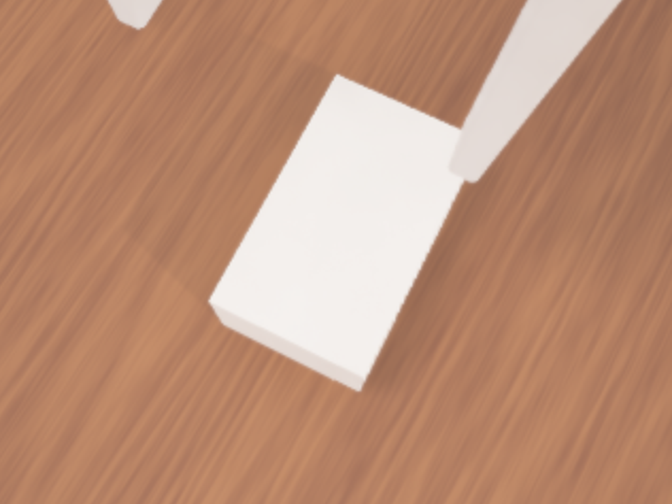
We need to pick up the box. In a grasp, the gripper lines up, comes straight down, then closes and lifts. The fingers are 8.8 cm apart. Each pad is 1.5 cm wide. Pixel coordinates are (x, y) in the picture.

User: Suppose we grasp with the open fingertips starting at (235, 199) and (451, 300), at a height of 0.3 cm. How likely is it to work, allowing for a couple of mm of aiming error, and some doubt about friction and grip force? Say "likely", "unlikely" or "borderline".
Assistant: likely
